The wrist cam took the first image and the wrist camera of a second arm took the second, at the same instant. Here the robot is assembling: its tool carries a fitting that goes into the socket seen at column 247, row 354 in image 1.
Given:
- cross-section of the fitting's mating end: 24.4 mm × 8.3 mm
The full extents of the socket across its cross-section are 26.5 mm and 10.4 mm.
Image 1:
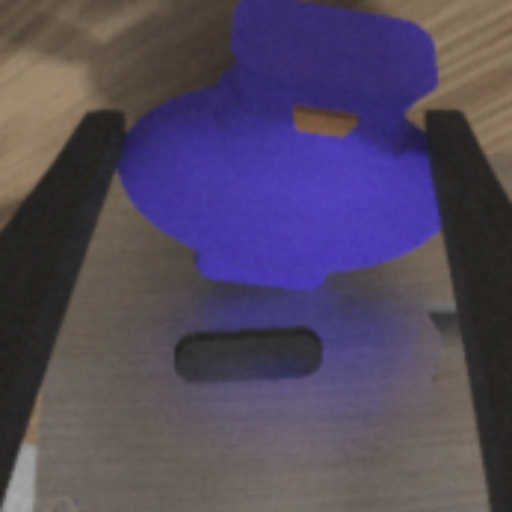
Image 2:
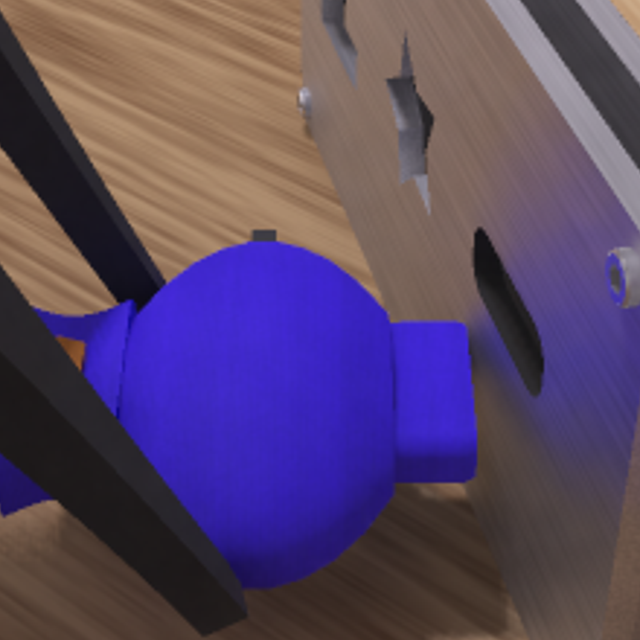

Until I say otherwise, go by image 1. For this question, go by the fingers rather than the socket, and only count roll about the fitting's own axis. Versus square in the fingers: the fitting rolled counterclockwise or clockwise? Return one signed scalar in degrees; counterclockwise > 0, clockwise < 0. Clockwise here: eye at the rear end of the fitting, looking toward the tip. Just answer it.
0
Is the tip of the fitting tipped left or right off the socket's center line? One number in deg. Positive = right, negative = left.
-13
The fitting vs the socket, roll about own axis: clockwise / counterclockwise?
clockwise
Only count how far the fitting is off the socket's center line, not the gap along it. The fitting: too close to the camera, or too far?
Too far
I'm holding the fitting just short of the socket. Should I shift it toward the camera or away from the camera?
I should shift it toward the camera.
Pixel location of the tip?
(259, 266)
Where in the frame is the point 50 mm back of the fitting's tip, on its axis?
(321, 87)
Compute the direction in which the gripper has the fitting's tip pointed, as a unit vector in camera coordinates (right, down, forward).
[-0.20, 0.69, 0.69]
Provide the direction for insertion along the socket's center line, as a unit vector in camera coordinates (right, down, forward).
[0.03, 0.69, 0.72]
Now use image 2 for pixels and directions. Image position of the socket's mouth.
(506, 309)
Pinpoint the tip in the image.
(469, 399)
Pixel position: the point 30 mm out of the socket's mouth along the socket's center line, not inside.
(265, 347)
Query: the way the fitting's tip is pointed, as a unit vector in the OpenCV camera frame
[1.00, -0.01, 0.04]
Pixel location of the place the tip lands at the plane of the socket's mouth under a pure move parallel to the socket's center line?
(490, 395)
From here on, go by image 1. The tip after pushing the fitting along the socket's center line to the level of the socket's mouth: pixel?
(260, 274)
